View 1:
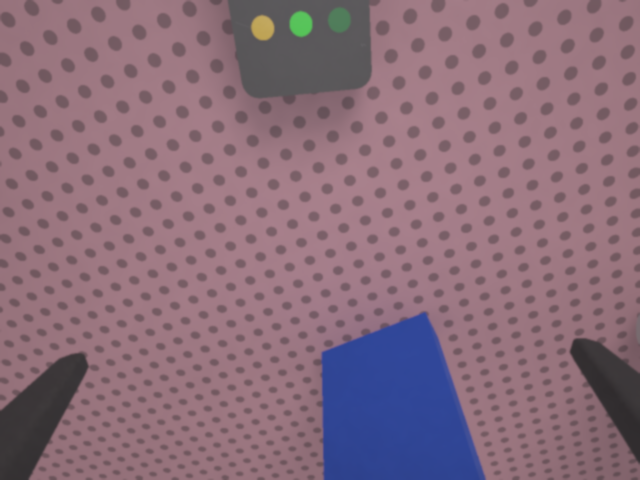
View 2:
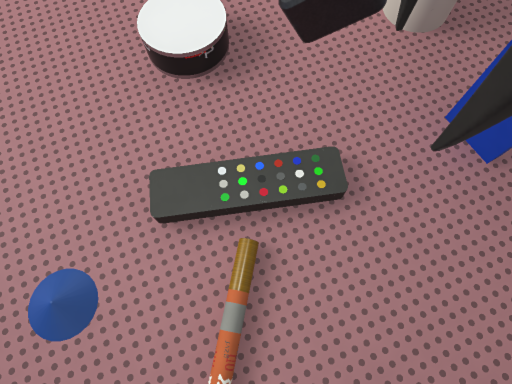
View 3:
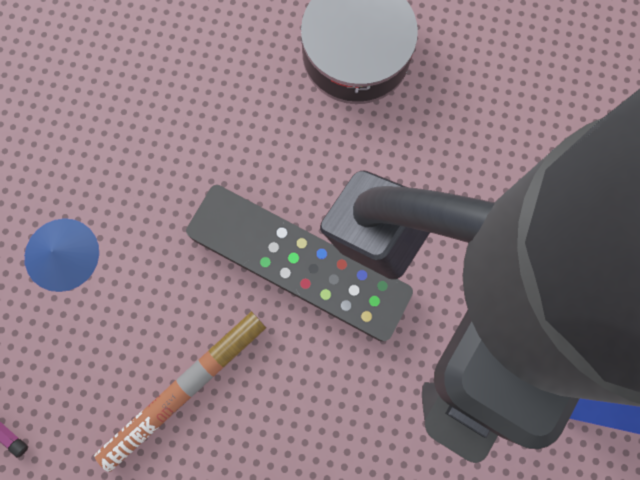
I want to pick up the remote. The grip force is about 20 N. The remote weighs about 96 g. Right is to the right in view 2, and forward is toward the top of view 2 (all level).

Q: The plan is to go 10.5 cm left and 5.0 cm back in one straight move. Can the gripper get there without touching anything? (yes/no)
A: yes
